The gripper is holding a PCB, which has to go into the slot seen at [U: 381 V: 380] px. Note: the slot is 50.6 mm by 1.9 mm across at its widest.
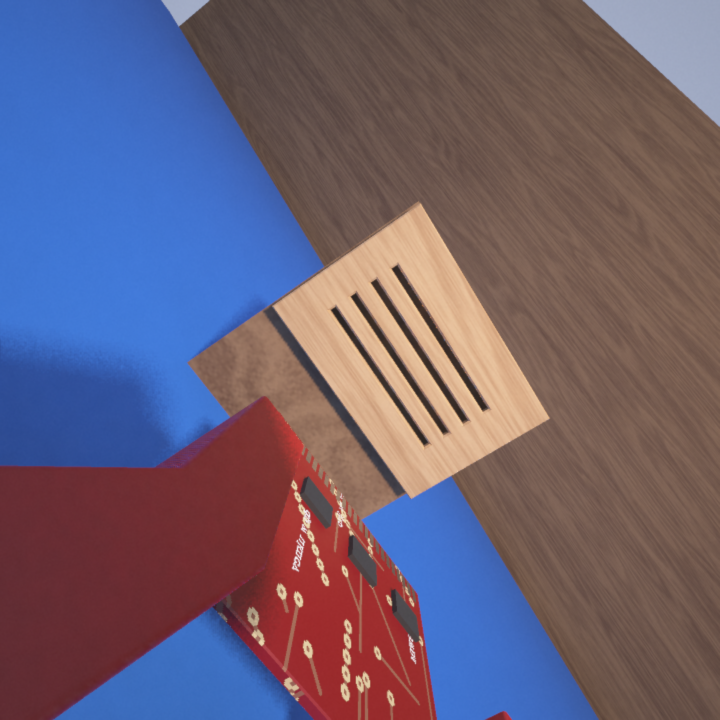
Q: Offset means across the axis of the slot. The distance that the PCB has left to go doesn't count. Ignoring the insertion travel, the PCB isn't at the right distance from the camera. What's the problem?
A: It's too far from the camera.
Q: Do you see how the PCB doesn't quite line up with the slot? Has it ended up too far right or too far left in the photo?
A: It's ended up too far left.
